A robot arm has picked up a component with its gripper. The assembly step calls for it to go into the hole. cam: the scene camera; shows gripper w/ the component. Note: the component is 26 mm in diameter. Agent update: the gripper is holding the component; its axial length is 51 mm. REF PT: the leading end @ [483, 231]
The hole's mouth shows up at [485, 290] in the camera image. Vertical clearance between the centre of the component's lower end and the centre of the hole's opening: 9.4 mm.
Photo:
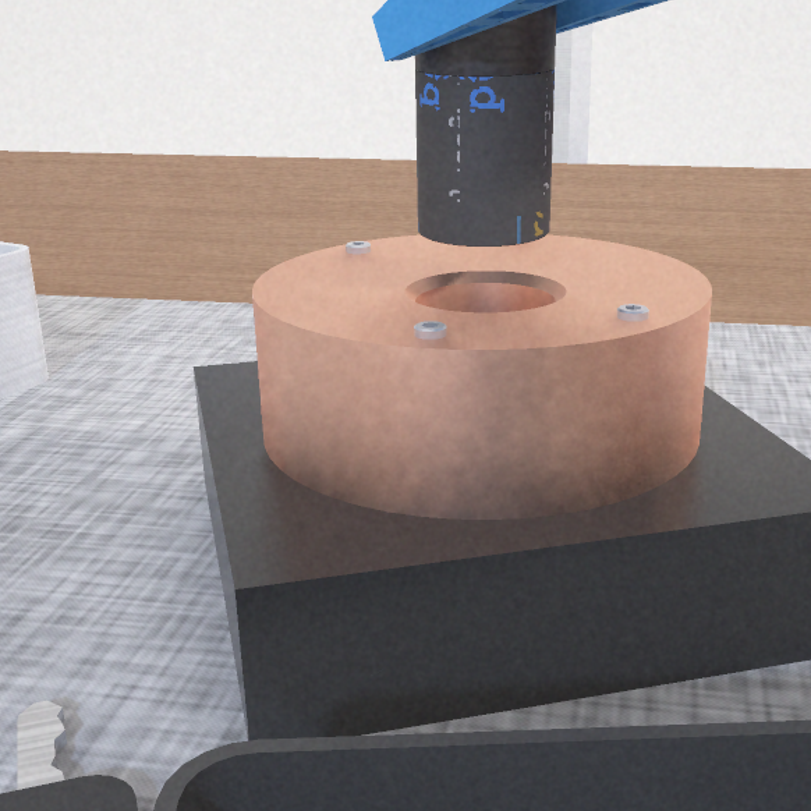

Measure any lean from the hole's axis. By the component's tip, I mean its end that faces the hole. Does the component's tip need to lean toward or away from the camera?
It needs to lean toward the camera.

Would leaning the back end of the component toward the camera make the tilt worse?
Yes

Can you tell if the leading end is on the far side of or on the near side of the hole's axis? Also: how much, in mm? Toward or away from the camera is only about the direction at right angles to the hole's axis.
9.7 mm to the far side

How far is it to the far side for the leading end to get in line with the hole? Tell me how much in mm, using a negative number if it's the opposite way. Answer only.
-9.7

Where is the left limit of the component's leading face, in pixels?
[418, 231]

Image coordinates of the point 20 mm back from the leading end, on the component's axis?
[484, 127]

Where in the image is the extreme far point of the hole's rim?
[485, 273]

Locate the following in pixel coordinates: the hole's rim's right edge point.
[555, 290]

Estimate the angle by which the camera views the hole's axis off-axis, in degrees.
75.1

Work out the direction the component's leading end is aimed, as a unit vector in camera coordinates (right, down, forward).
[0.01, 0.91, 0.42]

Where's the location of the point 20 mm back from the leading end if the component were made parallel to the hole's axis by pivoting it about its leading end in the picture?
[484, 126]

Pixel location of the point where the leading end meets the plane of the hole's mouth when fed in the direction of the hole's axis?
[483, 277]

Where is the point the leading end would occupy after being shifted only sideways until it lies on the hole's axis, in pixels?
[485, 241]
